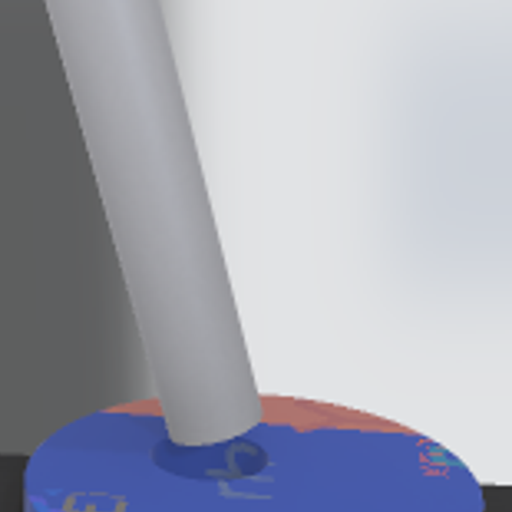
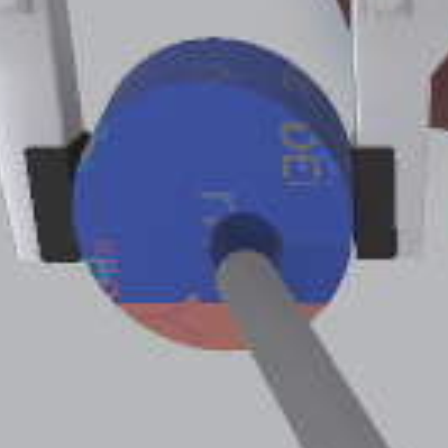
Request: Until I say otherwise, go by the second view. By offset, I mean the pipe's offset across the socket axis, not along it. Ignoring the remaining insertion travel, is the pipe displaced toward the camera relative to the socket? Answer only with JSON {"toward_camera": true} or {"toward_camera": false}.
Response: {"toward_camera": false}

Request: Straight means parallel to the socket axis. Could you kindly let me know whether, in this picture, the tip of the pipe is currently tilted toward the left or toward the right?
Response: The tip is tilted toward the left.

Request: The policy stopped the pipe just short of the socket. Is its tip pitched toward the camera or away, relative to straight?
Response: Its tip is pitched away from the camera.

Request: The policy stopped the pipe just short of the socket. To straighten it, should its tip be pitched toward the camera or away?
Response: Its tip should be pitched toward the camera.

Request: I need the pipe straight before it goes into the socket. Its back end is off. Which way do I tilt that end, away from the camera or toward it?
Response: Away from the camera.

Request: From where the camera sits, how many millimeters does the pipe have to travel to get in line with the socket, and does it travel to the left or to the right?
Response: 1 mm, to the left

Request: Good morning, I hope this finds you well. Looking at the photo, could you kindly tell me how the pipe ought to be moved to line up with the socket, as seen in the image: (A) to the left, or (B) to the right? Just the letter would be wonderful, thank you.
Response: A
